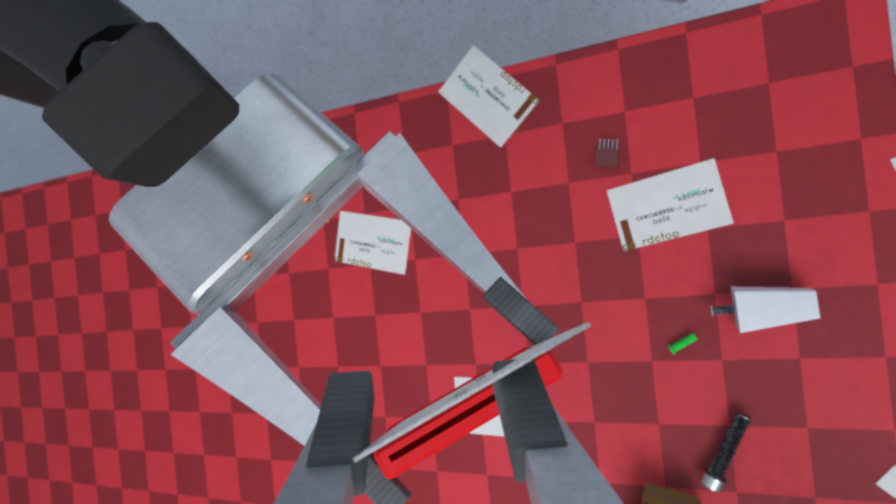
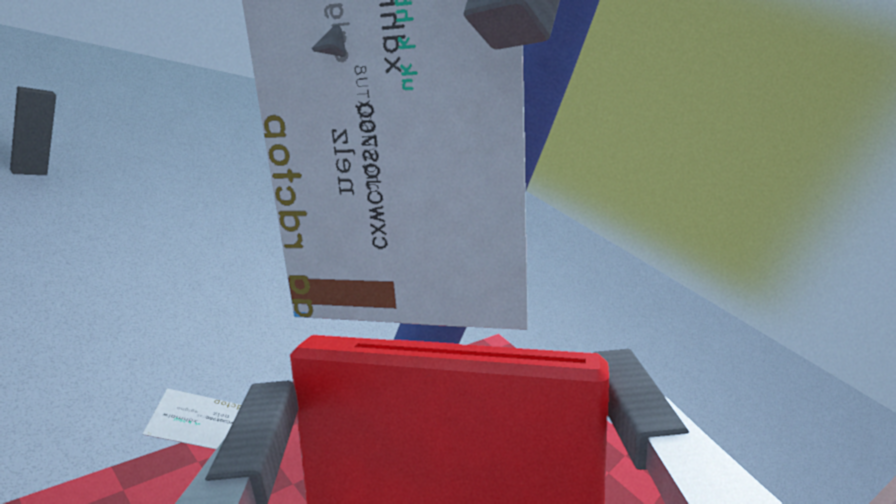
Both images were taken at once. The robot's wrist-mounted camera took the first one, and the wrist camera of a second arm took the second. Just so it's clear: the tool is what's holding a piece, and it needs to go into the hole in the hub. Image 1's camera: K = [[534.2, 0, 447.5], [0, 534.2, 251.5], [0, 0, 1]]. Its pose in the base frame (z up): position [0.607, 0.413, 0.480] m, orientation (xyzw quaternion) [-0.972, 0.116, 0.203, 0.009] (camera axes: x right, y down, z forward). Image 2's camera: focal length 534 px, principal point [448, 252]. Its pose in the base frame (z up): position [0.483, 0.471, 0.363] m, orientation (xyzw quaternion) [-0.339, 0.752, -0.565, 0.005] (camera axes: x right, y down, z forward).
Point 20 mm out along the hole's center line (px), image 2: [461, 271]
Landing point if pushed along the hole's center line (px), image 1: [467, 381]
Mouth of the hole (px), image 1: [455, 420]
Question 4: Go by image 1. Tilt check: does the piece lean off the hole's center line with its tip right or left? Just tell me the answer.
Right
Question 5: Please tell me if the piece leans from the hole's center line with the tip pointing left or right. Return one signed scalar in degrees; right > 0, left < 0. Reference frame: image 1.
1.9
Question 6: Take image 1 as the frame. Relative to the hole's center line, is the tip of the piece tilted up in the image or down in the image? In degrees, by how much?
Down, 4.1°
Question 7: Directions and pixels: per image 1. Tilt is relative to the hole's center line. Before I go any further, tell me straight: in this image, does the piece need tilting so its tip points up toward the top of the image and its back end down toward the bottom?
Yes
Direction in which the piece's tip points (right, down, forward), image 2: [0.06, 0.95, 0.30]
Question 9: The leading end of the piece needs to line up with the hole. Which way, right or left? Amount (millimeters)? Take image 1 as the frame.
Left, 4.7 mm
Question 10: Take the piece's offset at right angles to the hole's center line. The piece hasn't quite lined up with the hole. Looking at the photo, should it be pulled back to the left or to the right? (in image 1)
It should be pulled back to the left.
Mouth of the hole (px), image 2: [464, 352]
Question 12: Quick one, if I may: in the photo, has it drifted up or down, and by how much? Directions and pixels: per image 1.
Up, 13.9 mm
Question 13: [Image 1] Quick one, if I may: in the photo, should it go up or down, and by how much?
Down, 13.9 mm
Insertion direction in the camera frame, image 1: [-0.01, 0.16, 0.99]
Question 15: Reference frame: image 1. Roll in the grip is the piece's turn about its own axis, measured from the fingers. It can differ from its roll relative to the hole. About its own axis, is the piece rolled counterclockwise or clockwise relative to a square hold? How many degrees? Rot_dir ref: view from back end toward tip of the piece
Counterclockwise, 24.9°
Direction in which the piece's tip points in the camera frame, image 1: [0.03, 0.23, 0.97]
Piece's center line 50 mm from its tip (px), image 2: [381, 85]
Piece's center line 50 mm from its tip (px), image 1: [471, 387]
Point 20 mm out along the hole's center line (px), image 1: [456, 429]
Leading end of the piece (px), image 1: [469, 384]
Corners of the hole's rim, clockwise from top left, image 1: [387, 456], [518, 379], [521, 385], [391, 462]
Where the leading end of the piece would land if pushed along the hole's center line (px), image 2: [407, 367]
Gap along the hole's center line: 10.6 mm
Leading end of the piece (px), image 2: [404, 322]
